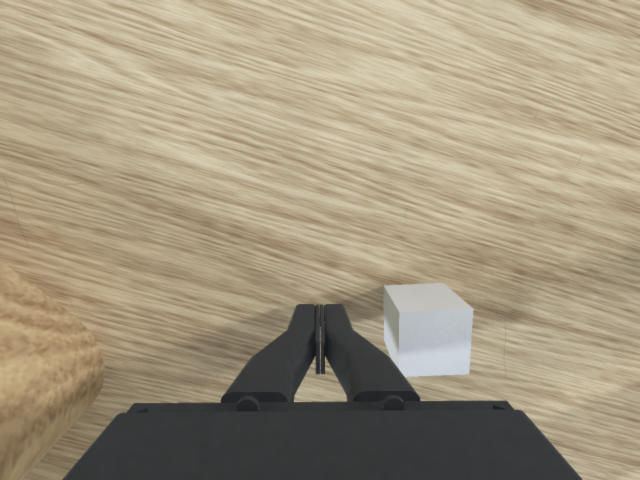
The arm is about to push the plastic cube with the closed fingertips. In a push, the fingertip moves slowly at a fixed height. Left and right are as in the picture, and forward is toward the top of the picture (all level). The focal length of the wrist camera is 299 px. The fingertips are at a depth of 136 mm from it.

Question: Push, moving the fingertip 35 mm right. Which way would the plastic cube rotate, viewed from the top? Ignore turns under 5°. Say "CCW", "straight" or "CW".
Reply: straight

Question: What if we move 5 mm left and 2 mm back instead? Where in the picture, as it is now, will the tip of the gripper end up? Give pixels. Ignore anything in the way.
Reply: [309, 321]
